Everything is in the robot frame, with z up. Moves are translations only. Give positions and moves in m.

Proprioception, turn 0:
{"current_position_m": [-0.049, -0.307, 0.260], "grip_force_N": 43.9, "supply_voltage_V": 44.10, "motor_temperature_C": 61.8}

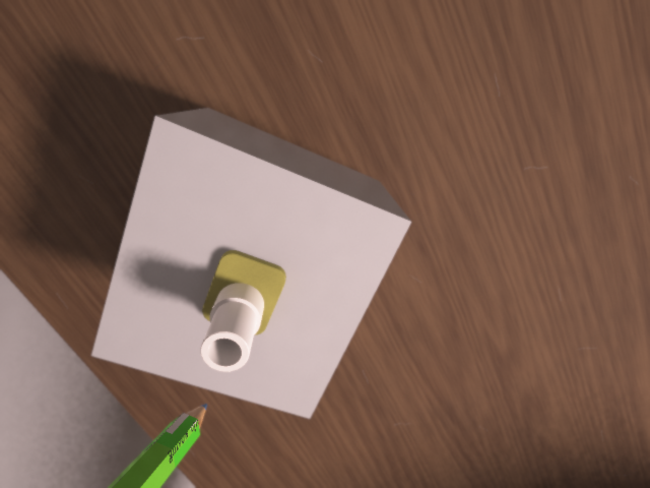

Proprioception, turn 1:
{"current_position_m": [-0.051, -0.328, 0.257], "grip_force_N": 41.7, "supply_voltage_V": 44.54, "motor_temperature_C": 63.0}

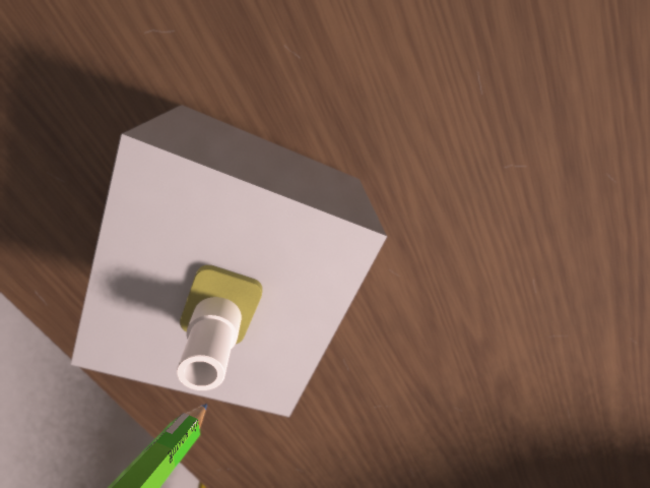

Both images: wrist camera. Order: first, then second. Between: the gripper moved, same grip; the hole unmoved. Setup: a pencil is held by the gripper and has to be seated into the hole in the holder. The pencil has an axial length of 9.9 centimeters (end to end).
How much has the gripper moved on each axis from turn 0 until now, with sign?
[-0.002, -0.021, -0.003]
